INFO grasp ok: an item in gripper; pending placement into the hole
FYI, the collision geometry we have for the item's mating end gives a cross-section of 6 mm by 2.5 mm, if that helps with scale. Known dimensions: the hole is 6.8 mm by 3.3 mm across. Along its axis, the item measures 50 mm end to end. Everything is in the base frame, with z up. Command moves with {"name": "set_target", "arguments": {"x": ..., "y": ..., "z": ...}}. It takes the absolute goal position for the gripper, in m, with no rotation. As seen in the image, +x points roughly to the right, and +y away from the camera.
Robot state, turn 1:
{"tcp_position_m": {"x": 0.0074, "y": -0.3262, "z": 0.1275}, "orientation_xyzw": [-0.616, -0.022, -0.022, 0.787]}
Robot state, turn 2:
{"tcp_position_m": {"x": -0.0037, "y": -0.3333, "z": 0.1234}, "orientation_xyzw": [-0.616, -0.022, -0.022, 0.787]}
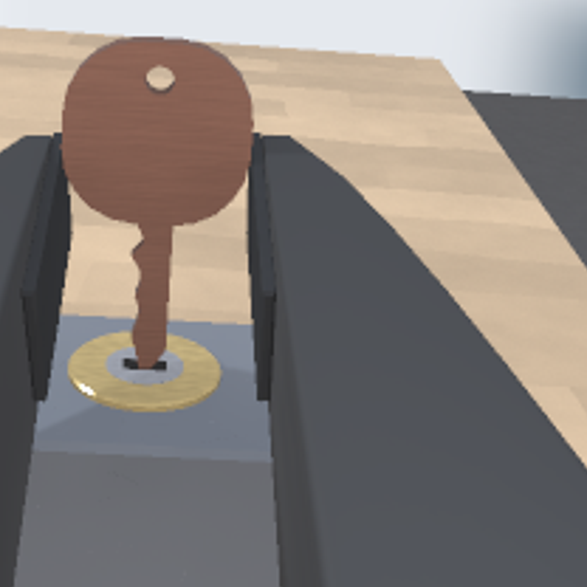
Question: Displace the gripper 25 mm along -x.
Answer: {"name": "set_target", "arguments": {"x": -0.0287, "y": -0.3333, "z": 0.1234}}

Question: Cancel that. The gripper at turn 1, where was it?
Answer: {"x": 0.0074, "y": -0.3262, "z": 0.1275}

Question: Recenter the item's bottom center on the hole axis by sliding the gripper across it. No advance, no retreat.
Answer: {"name": "set_target", "arguments": {"x": -0.0037, "y": -0.3333, "z": 0.1234}}

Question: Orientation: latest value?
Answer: [-0.616, -0.022, -0.022, 0.787]
